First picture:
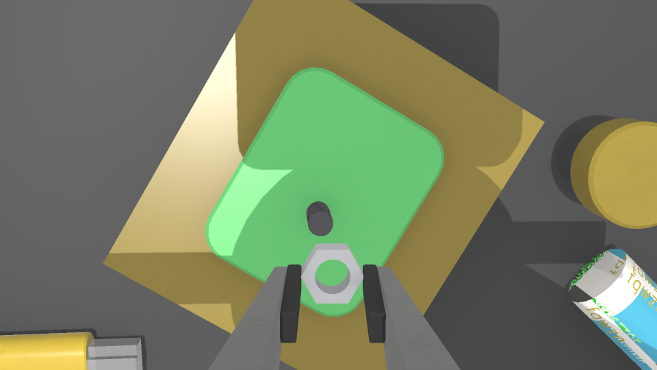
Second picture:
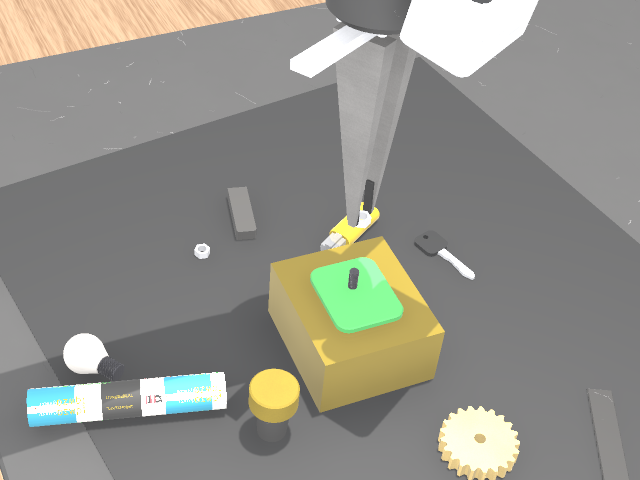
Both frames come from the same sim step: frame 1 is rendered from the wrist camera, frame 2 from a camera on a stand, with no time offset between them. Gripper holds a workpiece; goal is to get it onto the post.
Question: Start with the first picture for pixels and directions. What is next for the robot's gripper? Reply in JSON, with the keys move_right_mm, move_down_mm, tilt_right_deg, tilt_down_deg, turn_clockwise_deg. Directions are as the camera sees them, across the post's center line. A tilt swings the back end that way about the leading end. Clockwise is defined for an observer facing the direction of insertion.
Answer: {"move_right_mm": -0.1, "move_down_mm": 0.0, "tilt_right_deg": 0, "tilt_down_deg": 0, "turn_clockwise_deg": 0}
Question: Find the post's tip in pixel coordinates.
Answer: (320, 224)
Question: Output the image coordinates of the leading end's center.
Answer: (331, 269)
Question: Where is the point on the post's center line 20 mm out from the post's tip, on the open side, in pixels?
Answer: (324, 243)
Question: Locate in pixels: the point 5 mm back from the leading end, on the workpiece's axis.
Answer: (332, 276)
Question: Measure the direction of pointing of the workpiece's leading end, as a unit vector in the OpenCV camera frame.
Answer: [-0.05, -0.15, 0.99]
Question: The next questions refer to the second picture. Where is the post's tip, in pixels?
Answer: (354, 270)
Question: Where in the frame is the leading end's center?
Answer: (361, 222)
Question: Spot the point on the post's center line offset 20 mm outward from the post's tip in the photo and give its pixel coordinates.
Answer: (357, 247)
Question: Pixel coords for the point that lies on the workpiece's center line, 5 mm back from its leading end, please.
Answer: (361, 216)
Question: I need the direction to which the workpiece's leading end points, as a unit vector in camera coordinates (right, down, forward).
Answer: [-0.07, 0.72, 0.69]
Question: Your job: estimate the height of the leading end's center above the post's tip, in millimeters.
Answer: 40.1 mm
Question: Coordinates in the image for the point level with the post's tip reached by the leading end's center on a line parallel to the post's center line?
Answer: (354, 270)
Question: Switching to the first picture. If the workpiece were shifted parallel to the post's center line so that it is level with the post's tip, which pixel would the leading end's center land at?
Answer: (320, 224)
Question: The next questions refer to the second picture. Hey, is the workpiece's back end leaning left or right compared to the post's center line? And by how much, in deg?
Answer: 0°
